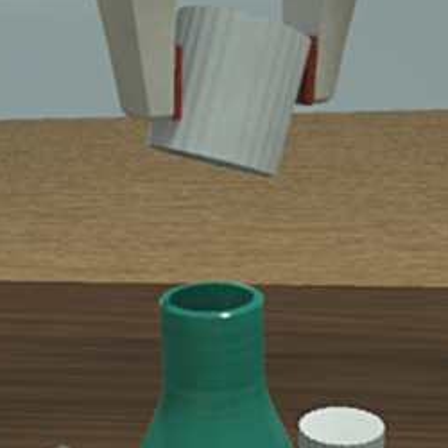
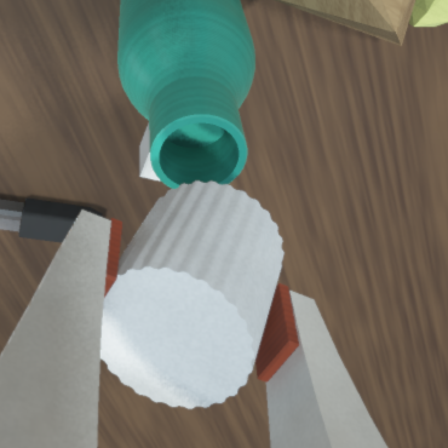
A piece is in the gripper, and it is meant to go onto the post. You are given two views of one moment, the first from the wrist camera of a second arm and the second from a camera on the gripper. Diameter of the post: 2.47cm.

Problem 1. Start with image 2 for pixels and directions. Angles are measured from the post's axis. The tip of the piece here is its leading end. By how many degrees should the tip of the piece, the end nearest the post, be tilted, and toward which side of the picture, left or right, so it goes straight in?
19° to the left

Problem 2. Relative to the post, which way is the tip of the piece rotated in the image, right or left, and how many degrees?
Right, 19 degrees

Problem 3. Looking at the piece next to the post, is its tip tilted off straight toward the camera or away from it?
Its tip is tilted off away from the camera.

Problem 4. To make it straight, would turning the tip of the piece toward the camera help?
Yes

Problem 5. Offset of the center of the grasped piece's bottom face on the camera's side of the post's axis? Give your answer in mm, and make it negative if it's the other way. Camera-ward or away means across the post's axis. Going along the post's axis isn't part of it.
0.9
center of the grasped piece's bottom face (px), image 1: (210, 161)
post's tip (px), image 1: (211, 297)
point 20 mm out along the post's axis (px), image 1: (208, 215)
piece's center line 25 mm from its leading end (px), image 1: (238, 48)
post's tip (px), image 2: (199, 156)
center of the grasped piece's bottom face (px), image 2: (213, 243)
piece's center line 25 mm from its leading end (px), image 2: (178, 321)
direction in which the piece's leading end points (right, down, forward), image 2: [0.25, -0.35, 0.90]
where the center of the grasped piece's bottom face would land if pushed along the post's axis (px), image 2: (201, 153)
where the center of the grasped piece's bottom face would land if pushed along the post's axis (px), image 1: (214, 298)
